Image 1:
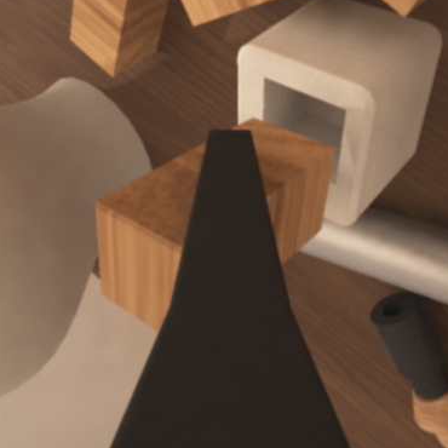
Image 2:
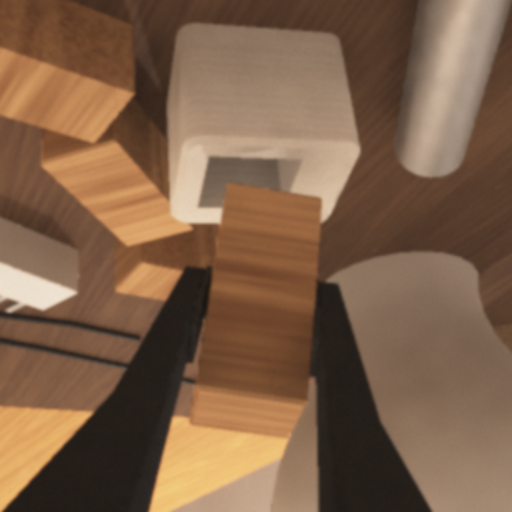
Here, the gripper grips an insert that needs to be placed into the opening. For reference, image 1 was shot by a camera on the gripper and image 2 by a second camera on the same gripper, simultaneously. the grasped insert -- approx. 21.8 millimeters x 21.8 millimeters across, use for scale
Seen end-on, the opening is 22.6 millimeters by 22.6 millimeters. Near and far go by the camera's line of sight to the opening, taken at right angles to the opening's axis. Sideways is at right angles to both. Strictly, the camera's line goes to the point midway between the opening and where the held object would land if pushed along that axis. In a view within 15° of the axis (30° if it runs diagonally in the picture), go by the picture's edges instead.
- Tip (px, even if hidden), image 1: [288, 172]
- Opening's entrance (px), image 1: [300, 131]
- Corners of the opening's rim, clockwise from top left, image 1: [263, 76], [346, 109], [335, 185], [261, 150]
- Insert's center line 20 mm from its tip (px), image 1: [238, 208]
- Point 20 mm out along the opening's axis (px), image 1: [251, 174]
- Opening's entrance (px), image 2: [248, 184]
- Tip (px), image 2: [268, 214]
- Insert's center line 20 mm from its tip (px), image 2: [259, 287]
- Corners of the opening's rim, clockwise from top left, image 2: [208, 156], [302, 159], [283, 209], [197, 207]
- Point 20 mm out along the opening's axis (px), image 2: [255, 255]
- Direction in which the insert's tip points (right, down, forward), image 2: [0.09, -0.82, 0.56]
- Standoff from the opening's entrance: 1.12 cm
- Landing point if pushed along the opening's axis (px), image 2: [264, 174]
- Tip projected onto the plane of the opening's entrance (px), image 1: [314, 148]

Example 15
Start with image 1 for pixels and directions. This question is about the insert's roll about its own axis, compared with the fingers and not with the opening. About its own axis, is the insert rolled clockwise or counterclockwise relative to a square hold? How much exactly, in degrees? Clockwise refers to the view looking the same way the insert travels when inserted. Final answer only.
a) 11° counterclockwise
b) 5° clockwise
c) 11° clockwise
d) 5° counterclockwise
b

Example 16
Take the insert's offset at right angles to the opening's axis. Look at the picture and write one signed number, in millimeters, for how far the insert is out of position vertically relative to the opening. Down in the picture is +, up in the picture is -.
+5.4 mm

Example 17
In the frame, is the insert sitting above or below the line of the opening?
Below

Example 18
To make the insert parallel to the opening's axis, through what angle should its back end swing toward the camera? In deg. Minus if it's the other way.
-10

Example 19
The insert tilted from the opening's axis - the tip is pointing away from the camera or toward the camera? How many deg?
10° away

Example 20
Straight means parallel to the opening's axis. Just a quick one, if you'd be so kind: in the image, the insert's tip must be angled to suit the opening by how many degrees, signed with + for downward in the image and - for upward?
-6°

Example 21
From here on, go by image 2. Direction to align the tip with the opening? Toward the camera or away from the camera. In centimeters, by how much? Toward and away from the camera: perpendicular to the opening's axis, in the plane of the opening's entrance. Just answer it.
0.35 cm away

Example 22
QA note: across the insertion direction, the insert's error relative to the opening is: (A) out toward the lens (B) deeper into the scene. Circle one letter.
A
